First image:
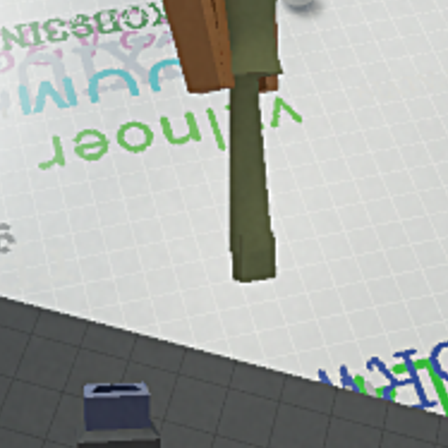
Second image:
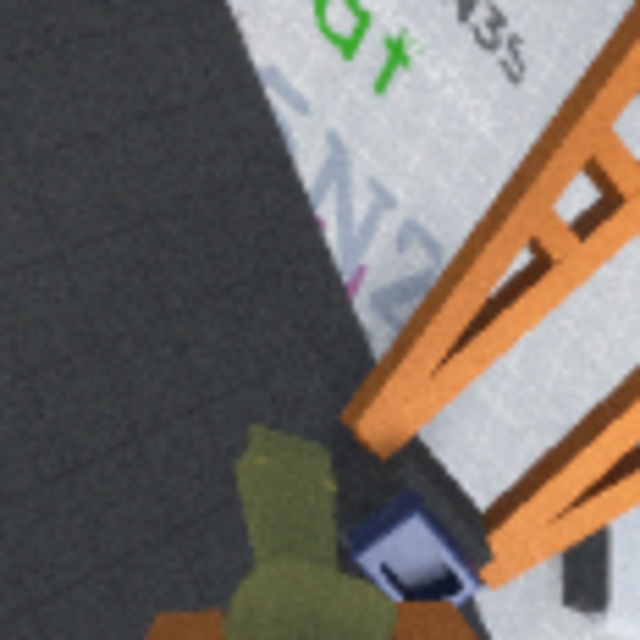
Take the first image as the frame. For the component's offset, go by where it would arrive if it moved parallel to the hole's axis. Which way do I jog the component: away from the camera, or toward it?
toward
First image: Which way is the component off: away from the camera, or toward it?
away
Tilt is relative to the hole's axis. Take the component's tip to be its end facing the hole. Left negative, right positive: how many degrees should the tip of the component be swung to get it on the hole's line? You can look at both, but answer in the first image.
-2°
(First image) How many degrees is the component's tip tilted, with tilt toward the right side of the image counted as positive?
2°
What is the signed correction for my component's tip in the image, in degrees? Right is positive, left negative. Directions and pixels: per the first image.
-2°
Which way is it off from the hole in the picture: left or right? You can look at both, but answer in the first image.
Right
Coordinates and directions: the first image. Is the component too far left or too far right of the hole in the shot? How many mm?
Right, 24.0 mm
